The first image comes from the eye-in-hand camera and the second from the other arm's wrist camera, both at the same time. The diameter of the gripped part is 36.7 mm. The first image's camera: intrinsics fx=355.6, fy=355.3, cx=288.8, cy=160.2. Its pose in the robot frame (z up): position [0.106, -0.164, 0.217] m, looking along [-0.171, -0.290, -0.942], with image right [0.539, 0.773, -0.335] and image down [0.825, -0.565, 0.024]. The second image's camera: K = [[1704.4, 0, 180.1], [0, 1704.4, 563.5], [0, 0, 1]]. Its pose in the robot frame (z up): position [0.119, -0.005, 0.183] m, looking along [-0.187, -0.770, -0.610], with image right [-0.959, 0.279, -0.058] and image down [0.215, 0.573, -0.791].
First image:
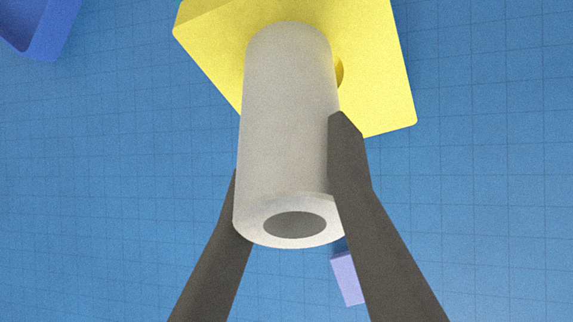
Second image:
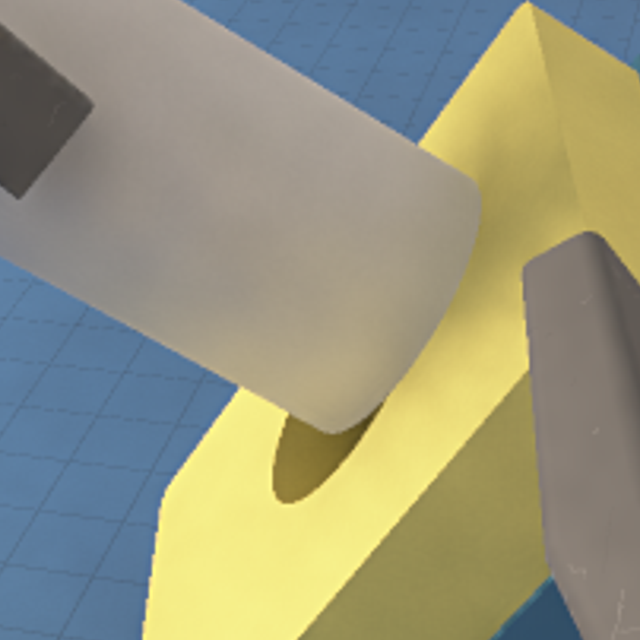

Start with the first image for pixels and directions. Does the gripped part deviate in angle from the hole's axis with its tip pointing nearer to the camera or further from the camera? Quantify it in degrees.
1° further
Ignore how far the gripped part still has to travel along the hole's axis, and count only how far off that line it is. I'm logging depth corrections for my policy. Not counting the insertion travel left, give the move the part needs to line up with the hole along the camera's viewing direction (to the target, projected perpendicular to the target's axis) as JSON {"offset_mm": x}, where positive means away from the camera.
{"offset_mm": 10}
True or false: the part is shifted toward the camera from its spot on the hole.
True
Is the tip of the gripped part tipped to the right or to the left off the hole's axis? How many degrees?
1° left
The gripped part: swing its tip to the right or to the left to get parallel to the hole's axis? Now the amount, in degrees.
1° right
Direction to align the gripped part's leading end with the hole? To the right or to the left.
right
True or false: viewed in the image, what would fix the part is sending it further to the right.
True
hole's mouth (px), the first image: x=302, y=76
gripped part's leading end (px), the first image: x=288, y=59
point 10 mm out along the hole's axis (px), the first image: x=303, y=92
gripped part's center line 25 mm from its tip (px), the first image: x=290, y=102
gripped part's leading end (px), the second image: x=393, y=305
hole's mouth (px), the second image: x=347, y=377
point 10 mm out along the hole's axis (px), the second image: x=282, y=341
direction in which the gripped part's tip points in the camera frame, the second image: [0.86, 0.43, 0.28]
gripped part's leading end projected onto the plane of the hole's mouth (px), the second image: x=396, y=307
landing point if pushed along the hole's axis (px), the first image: x=288, y=59
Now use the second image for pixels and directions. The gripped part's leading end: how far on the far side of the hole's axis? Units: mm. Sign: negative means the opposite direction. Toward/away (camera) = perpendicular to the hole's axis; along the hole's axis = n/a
-3
